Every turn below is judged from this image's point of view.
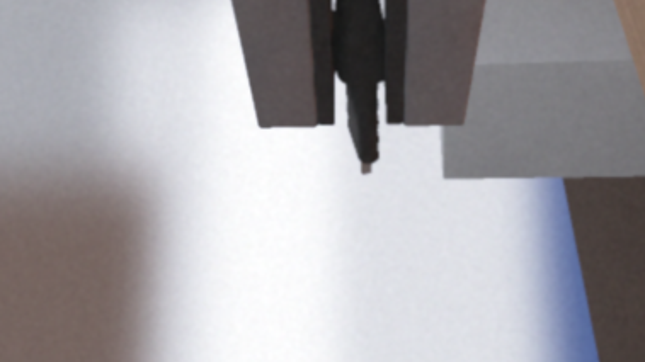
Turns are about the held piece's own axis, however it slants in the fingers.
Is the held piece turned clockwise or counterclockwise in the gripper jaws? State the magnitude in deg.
14° counterclockwise
